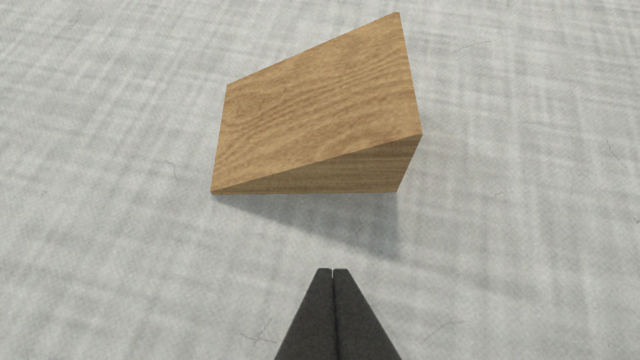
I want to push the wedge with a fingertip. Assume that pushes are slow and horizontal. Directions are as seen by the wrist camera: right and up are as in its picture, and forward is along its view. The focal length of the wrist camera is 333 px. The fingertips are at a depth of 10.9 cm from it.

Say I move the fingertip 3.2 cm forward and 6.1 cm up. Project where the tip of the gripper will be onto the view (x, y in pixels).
(328, 115)

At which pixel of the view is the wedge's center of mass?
(329, 116)

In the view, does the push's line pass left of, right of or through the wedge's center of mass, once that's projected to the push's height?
Through it

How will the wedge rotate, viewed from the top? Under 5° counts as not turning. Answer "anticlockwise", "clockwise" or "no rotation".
no rotation
